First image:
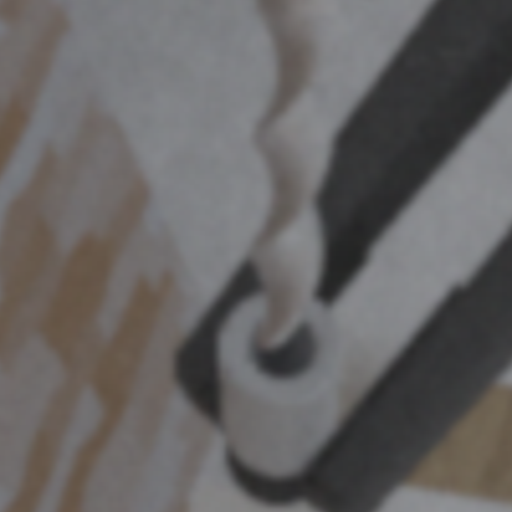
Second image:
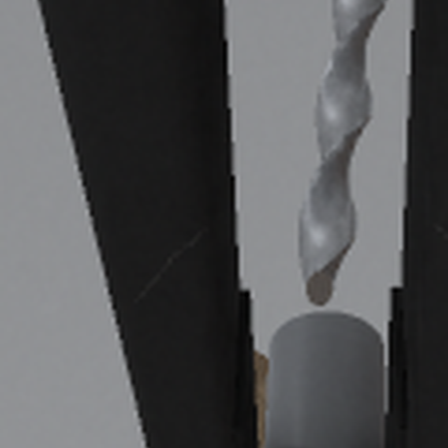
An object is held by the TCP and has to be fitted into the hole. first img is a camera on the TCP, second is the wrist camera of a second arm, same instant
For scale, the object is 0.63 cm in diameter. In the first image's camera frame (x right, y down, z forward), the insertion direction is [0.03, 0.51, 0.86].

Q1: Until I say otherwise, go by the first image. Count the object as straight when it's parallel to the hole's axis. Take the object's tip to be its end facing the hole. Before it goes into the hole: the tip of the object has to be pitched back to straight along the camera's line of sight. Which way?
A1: Away from the lens
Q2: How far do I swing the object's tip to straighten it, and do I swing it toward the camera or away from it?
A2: 10°, away from the camera
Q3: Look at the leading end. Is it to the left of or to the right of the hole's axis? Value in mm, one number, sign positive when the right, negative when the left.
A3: 0
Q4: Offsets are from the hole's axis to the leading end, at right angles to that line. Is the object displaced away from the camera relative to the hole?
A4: No
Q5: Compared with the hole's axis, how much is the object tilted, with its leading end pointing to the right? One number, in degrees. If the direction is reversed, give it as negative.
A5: -1
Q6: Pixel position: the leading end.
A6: [280, 322]
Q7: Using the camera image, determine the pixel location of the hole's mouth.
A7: [281, 344]
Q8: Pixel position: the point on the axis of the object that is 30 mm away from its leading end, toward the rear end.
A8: [292, 112]
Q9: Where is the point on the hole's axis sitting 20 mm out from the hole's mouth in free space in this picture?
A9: [282, 256]
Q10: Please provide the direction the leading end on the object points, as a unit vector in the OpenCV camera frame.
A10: [0.00, 0.65, 0.76]
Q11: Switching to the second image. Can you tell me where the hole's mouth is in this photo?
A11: [326, 348]
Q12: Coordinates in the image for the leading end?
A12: [319, 288]
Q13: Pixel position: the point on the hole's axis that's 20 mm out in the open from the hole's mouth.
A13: [330, 205]
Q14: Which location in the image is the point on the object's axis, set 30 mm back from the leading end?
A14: [351, 61]
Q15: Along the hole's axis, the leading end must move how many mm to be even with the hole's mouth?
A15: 9 mm
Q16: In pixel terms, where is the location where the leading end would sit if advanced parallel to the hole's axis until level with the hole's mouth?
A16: [317, 357]
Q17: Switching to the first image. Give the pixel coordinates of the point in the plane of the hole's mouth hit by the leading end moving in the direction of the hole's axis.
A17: [280, 360]
